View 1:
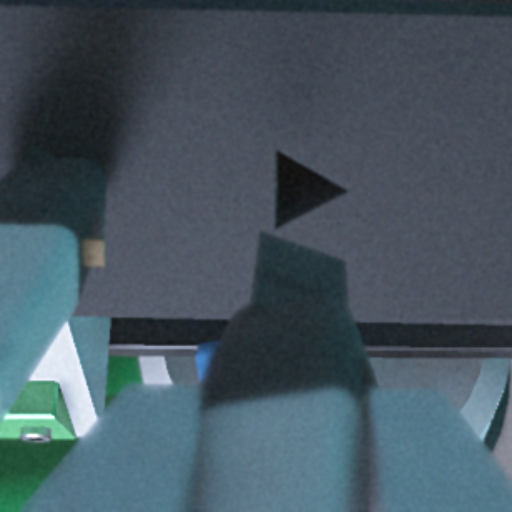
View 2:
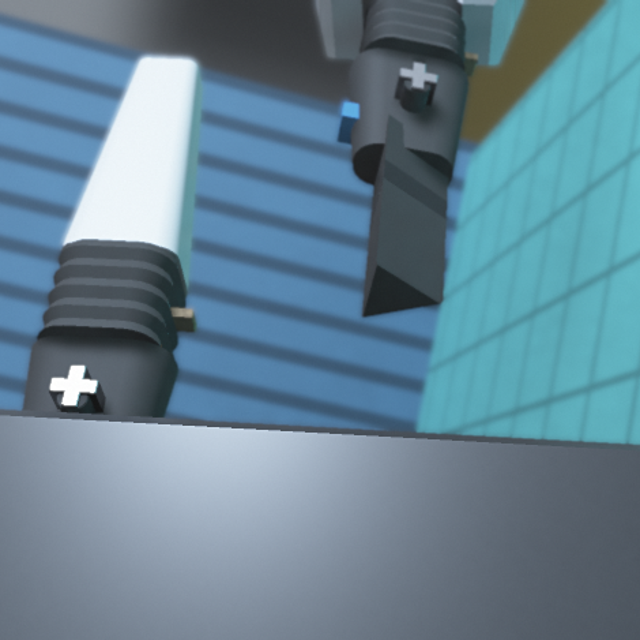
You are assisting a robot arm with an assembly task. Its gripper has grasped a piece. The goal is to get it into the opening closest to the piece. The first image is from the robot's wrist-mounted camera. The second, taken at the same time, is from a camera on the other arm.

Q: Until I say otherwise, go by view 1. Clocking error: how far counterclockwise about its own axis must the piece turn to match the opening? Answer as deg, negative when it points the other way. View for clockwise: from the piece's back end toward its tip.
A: -11
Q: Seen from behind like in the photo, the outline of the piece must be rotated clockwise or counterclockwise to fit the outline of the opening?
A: clockwise
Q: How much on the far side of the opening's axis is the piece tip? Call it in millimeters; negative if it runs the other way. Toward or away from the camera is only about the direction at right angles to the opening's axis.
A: -0.6
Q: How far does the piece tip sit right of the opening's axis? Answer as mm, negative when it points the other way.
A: -0.5
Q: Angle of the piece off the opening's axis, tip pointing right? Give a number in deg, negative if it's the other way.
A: 1
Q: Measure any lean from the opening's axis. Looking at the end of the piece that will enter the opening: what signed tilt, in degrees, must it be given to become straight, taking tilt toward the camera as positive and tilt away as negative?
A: 5°
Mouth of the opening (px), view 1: (300, 189)
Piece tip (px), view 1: (294, 268)
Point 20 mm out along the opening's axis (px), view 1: (300, 265)
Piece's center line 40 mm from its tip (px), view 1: (283, 471)
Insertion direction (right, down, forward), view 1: [-0.01, -0.26, 0.97]
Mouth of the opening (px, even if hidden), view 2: (381, 516)
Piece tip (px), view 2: (393, 296)
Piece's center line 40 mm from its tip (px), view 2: (413, 17)
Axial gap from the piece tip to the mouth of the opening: 21.9 mm
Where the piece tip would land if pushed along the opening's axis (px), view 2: (374, 518)
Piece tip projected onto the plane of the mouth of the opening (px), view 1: (295, 184)
